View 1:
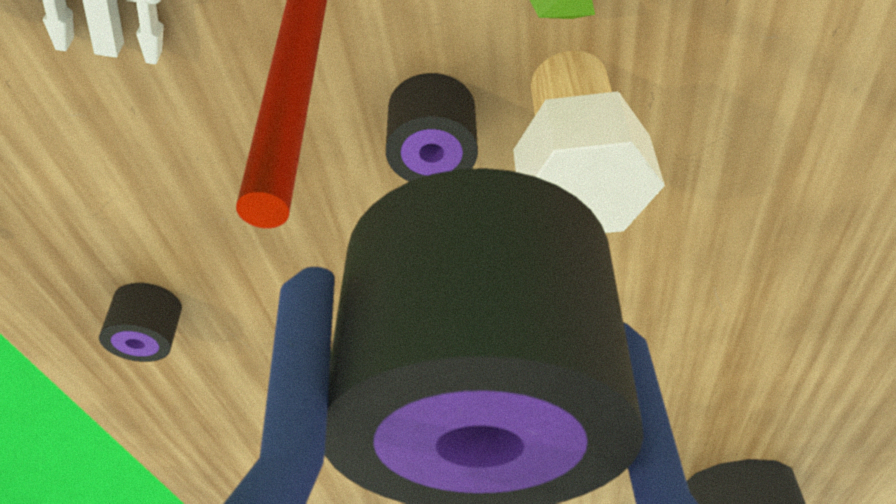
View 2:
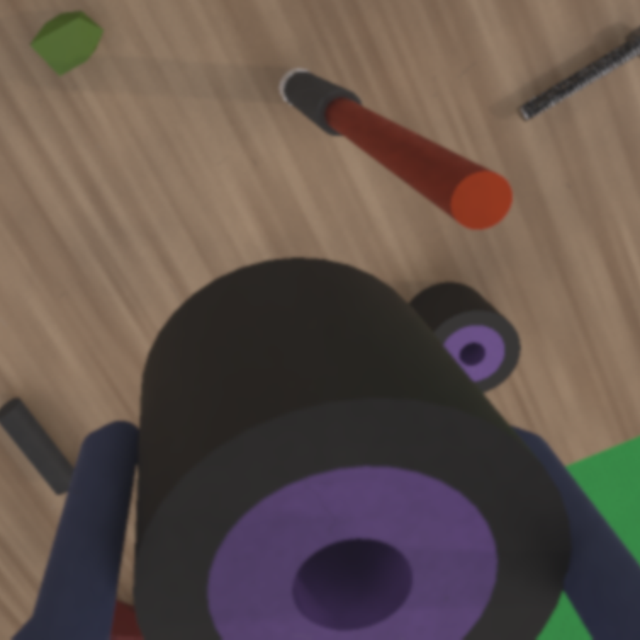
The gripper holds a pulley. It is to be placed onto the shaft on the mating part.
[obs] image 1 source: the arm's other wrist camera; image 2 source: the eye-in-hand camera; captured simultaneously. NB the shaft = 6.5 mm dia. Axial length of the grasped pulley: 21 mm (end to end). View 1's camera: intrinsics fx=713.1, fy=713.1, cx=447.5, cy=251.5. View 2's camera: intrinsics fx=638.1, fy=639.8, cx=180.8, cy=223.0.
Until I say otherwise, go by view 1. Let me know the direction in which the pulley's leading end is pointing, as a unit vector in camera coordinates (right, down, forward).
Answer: [0.02, -0.74, 0.68]
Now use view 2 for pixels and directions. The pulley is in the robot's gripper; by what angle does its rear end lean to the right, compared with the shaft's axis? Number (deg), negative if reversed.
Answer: 3
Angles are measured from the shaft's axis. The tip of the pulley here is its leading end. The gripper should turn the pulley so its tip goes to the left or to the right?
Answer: So the tip goes to the right.
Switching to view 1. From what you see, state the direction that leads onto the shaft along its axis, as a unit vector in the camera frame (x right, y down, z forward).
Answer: [-0.01, -0.76, 0.65]
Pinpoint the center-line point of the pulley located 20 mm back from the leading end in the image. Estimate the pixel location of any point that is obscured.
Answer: (479, 433)
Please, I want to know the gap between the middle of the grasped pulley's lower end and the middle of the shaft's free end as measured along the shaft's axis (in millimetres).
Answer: 13.2 mm
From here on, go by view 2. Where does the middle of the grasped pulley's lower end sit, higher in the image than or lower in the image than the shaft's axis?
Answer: lower
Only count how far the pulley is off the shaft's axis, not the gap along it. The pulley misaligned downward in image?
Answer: Yes
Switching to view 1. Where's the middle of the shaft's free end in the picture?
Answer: (262, 210)
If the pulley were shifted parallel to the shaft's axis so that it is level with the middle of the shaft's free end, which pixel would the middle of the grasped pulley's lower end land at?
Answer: (472, 175)
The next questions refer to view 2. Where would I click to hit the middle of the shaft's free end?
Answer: (481, 201)
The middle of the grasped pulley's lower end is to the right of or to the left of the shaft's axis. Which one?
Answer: left
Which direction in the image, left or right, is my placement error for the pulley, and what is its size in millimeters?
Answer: Left, 21.9 mm
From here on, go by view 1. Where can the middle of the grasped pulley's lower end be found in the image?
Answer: (477, 261)
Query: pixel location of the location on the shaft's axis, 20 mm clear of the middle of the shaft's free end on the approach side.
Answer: (233, 348)
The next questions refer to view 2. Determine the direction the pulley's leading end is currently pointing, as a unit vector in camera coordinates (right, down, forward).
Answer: [-0.04, -0.33, 0.94]
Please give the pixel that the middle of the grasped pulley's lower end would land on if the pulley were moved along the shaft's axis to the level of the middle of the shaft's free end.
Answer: (269, 325)
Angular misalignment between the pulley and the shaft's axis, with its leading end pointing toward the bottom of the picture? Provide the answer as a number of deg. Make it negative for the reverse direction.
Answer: -1
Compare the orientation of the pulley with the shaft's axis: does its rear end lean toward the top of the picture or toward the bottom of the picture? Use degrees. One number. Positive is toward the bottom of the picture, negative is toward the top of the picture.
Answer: 1
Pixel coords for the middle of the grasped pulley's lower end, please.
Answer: (286, 389)
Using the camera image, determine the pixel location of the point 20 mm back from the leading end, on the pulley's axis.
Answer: (346, 568)
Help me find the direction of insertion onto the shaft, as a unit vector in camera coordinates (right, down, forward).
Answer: [0.01, -0.31, 0.95]
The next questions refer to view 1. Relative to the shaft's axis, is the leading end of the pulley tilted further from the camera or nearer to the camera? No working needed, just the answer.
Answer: further
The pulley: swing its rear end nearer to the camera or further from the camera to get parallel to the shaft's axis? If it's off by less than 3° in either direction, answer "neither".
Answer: neither
